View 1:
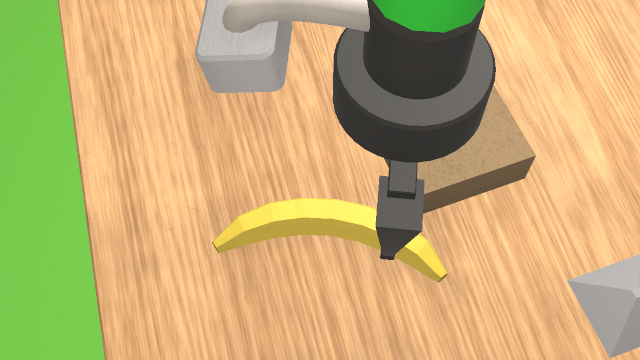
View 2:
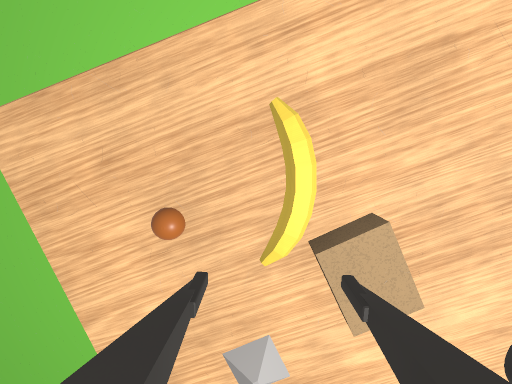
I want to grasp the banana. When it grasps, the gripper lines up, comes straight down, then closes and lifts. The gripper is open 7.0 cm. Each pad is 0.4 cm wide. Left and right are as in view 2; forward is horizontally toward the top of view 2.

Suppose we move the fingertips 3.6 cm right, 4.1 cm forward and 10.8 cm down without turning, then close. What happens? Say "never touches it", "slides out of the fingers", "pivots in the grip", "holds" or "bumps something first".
holds

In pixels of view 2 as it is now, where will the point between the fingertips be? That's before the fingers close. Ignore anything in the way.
(306, 180)
